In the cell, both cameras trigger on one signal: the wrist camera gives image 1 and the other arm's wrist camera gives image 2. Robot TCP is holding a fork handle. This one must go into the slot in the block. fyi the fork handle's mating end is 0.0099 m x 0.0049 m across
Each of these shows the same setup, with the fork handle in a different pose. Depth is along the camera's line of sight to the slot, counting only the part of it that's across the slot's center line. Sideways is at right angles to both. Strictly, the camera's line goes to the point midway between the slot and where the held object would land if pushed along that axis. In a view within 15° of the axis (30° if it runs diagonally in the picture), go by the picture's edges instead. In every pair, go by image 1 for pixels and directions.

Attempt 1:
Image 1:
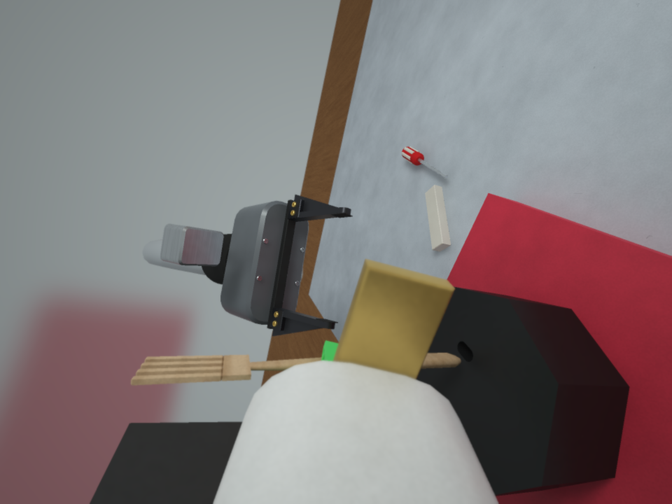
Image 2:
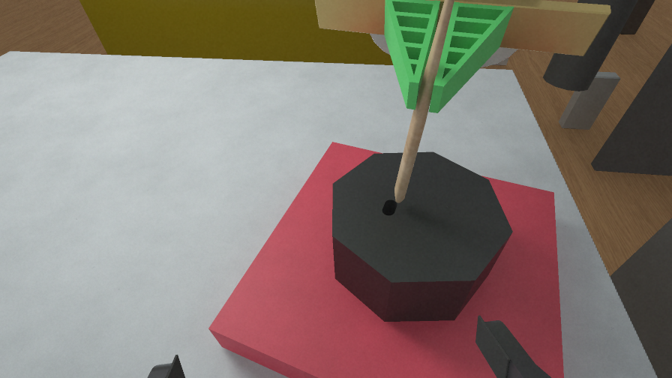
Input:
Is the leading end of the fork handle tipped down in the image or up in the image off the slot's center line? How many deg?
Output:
4.4° up
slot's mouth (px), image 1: x=464, y=351

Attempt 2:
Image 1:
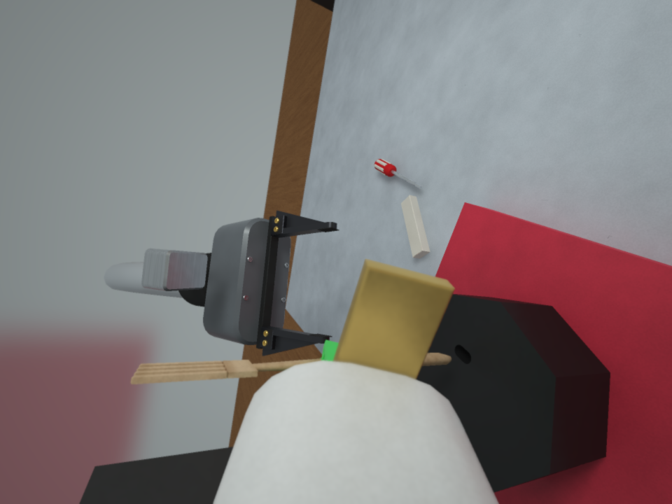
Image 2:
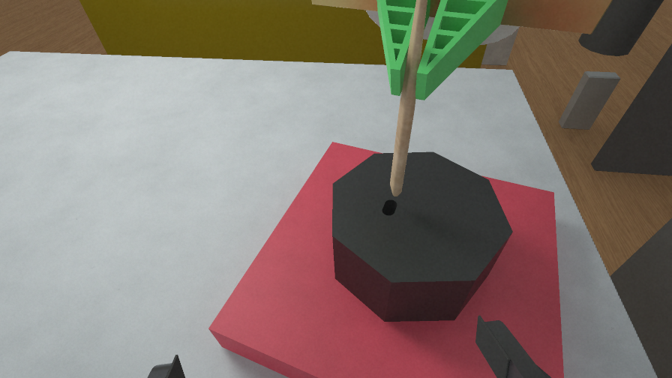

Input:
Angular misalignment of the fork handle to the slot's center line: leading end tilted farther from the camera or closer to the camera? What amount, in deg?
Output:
0.7° farther

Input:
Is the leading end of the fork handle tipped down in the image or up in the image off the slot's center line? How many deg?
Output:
0.6° up
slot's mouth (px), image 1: x=462, y=354

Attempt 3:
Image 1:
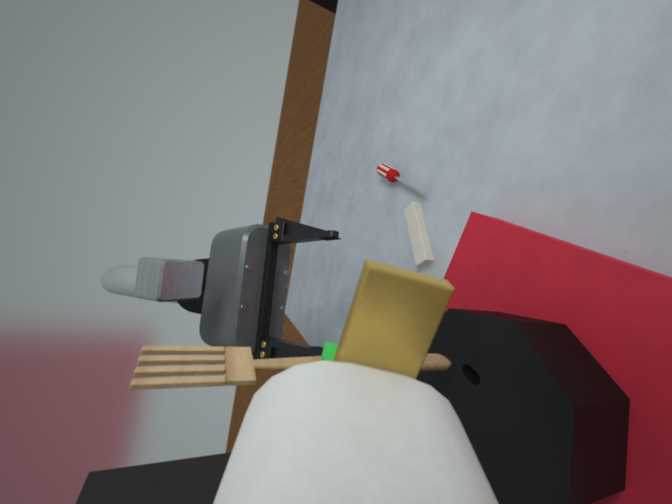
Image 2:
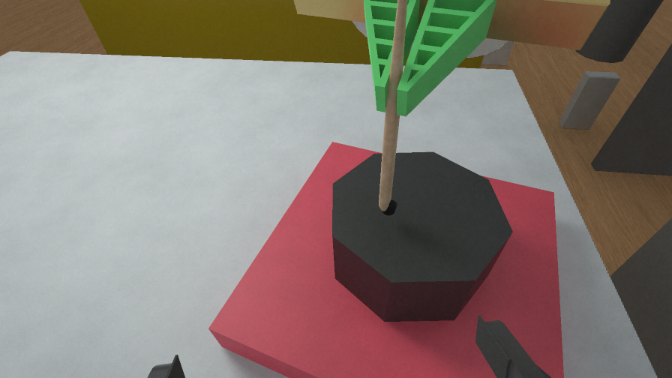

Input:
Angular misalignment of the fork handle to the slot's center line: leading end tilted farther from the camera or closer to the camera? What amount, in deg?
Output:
1.0° farther

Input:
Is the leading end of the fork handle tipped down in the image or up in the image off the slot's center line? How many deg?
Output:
0.4° down

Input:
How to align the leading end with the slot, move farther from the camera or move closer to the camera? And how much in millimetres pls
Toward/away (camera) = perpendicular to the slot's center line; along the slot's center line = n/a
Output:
6 mm closer
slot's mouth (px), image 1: x=470, y=374

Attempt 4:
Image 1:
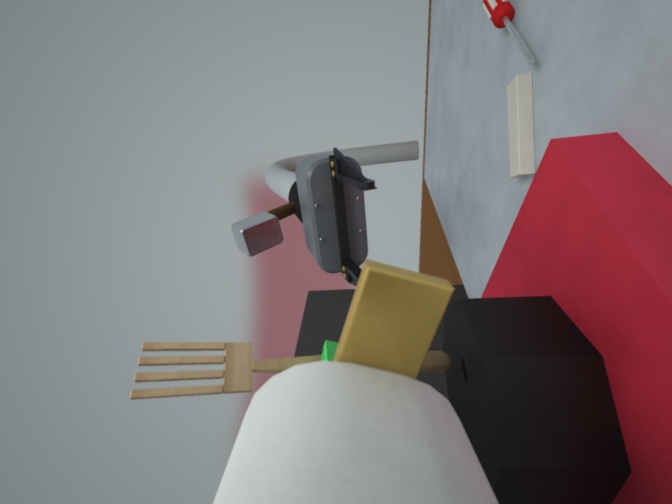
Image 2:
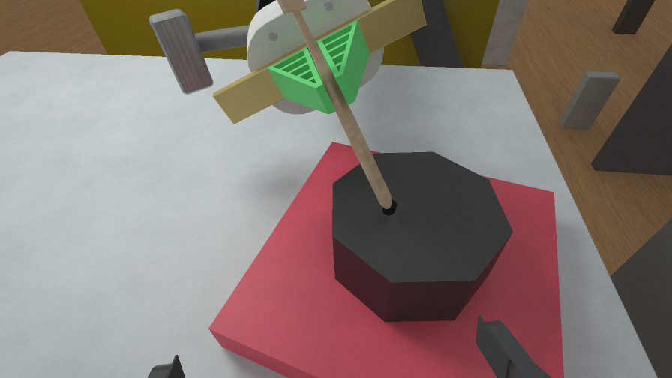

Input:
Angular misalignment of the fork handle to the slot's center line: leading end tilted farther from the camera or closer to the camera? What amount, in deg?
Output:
34.4° farther

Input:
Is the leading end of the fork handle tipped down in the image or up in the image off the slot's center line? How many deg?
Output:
1.4° up

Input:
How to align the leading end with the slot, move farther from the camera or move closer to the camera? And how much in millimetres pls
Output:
2 mm closer
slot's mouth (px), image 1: x=464, y=370

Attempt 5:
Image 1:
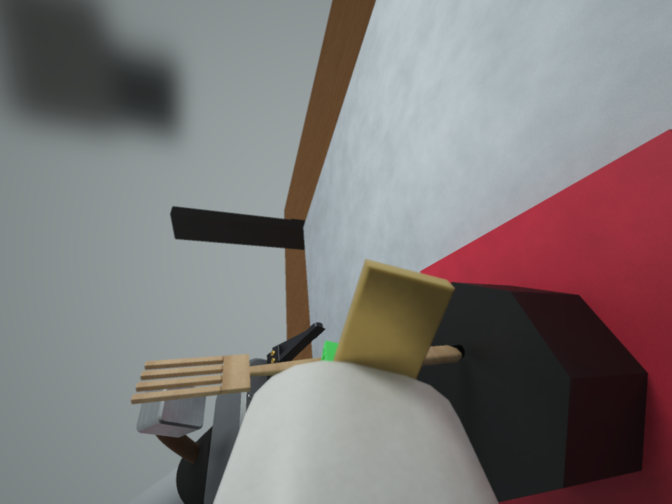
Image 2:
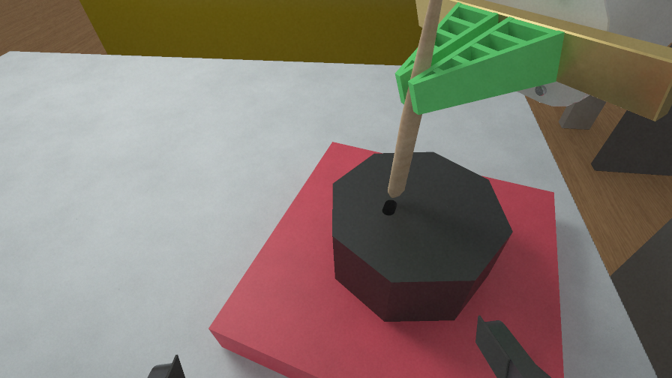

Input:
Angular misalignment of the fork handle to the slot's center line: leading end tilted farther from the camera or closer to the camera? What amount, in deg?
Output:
0.3° farther

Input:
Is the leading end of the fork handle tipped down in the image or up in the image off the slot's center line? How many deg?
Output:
2.7° up

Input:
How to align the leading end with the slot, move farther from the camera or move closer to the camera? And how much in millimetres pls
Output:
6 mm farther
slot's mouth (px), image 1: x=457, y=351
